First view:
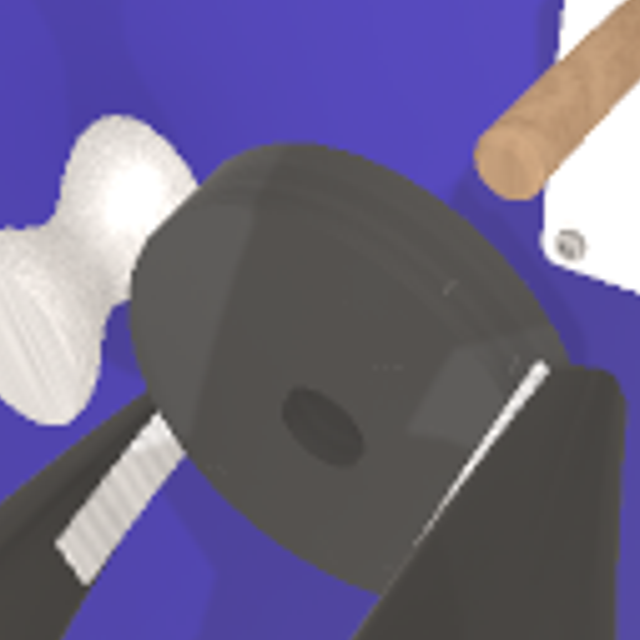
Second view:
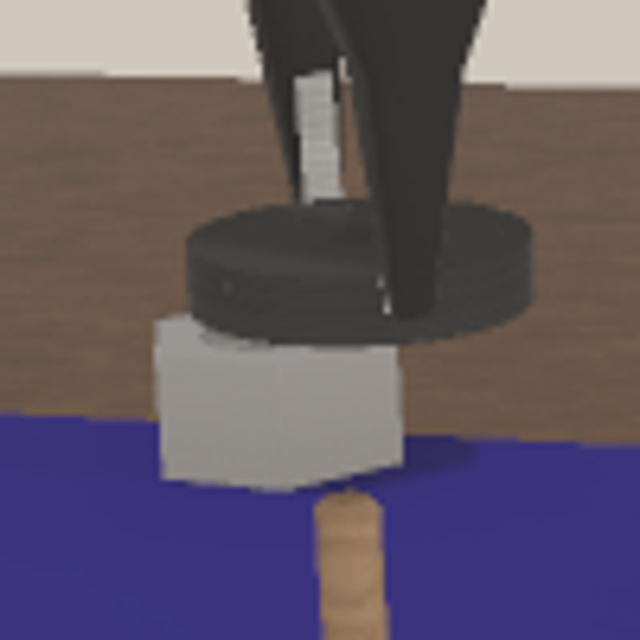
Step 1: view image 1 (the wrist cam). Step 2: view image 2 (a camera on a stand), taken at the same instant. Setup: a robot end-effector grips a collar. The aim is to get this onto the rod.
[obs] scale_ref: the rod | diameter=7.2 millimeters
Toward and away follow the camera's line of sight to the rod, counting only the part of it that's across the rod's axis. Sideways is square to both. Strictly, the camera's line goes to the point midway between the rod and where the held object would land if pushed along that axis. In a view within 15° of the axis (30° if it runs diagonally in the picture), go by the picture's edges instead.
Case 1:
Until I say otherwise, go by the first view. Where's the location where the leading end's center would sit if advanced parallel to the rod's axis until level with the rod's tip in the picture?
(504, 200)
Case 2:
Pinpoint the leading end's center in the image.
(373, 358)
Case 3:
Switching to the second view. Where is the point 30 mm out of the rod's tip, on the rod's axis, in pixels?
(329, 231)
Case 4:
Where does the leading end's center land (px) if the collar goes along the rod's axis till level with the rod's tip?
(373, 496)
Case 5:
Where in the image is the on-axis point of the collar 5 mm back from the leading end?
(359, 259)
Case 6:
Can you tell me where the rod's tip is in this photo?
(346, 497)
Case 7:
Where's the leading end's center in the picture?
(361, 304)
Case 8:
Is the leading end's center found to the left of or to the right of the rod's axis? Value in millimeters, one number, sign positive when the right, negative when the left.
3.0
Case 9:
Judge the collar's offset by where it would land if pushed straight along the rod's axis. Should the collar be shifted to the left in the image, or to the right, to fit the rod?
It should be shifted to the left.
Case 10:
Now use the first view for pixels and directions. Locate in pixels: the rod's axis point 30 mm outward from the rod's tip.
(308, 400)
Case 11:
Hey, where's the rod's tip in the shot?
(502, 171)
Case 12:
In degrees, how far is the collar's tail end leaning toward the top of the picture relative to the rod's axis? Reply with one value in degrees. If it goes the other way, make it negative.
-1
